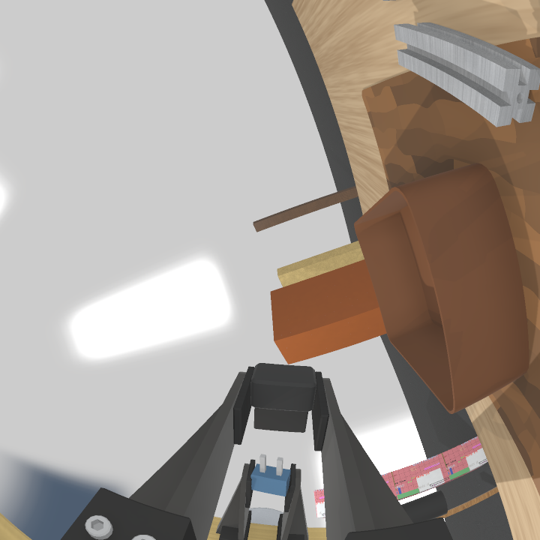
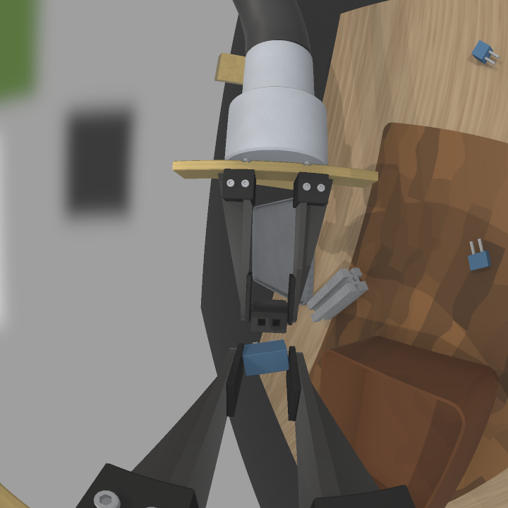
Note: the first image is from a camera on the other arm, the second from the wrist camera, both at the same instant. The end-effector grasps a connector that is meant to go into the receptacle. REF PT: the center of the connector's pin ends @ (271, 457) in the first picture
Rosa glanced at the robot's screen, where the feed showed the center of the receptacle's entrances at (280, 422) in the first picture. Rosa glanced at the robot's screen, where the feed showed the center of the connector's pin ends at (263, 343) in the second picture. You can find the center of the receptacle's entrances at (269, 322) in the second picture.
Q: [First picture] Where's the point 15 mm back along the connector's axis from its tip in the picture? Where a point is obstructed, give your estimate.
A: (271, 478)

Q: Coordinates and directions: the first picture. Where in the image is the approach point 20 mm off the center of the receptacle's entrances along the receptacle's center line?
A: (277, 454)

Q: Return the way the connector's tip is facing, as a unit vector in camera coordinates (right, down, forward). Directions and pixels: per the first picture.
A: [0.01, -1.00, -0.06]

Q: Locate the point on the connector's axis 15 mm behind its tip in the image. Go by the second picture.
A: (265, 355)

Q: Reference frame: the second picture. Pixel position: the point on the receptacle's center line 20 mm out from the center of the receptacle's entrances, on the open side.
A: (269, 337)

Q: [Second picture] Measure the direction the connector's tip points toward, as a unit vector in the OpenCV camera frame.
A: [-0.01, -0.01, 1.00]

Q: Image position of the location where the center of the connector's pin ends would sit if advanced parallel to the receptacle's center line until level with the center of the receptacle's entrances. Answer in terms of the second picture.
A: (264, 325)

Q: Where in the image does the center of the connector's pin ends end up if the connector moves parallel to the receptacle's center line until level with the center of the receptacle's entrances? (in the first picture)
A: (274, 419)

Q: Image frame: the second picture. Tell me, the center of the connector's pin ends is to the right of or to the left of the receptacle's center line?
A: Left

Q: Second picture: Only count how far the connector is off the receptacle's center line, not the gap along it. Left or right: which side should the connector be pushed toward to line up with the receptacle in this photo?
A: right

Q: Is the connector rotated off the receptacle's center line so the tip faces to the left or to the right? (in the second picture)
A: Left

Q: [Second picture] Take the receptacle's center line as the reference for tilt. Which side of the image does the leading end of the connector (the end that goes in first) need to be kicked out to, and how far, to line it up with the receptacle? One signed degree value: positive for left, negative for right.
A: -3°

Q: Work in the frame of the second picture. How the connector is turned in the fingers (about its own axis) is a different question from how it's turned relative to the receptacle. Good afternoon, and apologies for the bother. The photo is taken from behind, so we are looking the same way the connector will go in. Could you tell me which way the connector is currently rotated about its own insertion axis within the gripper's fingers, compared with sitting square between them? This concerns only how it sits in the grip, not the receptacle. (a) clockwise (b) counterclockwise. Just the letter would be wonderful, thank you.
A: b

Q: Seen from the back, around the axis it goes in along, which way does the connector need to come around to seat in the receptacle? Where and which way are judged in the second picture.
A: Clockwise

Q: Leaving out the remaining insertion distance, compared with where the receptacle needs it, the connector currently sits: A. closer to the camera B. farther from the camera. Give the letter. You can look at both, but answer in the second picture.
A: B

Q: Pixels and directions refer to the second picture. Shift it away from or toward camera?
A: Toward

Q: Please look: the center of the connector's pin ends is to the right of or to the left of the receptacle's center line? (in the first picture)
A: Left

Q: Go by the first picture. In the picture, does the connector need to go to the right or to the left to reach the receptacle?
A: It needs to go to the right.

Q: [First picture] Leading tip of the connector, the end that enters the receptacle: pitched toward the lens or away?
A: Away

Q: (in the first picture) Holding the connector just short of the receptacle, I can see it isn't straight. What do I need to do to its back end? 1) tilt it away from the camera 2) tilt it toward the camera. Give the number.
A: 1
